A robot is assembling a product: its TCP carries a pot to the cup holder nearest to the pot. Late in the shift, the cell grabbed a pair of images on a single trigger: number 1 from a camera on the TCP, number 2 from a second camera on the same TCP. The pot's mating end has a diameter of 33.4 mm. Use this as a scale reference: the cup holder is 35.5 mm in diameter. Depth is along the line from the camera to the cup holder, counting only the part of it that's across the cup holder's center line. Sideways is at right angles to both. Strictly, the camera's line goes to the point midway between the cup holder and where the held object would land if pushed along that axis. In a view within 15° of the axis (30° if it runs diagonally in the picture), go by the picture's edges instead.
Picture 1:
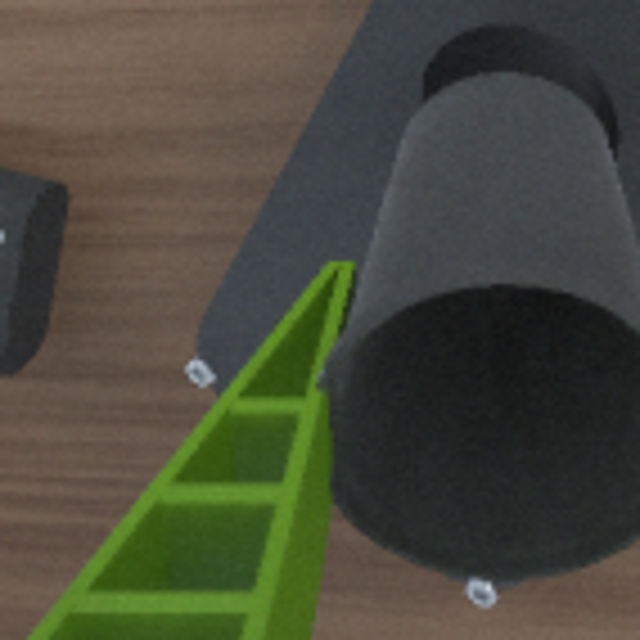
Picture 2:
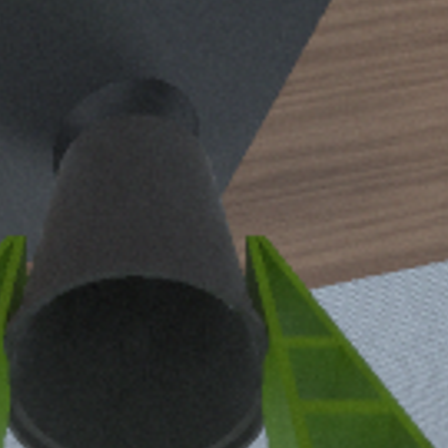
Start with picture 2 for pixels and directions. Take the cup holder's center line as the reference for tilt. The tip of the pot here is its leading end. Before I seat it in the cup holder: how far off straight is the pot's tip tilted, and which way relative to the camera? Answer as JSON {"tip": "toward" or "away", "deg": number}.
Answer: {"tip": "away", "deg": 9}
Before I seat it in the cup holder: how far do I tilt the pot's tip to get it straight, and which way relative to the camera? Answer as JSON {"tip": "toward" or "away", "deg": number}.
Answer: {"tip": "toward", "deg": 9}
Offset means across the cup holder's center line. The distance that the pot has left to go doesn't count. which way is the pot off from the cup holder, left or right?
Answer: left
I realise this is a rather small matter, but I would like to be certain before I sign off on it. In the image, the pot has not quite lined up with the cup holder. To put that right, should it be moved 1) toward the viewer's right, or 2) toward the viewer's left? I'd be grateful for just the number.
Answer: 1
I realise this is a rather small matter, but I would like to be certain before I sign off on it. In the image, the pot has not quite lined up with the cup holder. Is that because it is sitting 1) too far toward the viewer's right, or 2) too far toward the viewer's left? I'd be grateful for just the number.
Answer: 2
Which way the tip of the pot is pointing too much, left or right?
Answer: It points too much to the right.
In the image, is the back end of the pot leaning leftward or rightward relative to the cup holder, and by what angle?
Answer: Leftward, 17°
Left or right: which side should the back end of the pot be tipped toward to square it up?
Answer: Right
